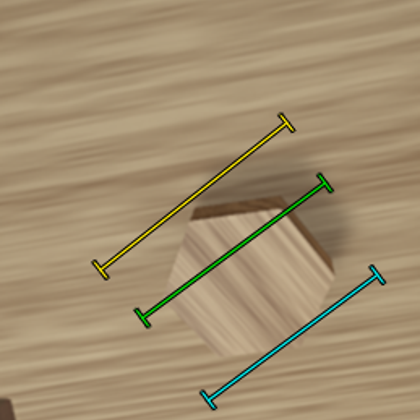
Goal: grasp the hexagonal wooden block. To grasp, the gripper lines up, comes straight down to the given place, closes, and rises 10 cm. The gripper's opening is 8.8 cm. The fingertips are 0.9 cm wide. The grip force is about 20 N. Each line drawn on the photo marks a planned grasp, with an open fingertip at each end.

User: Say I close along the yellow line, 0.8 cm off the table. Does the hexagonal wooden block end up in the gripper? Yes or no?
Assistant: No
